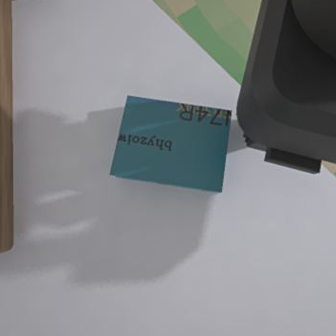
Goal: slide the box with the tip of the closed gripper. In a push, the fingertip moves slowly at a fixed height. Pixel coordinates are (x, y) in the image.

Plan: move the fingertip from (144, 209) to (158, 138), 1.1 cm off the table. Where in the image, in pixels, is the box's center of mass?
(173, 144)

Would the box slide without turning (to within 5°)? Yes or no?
No
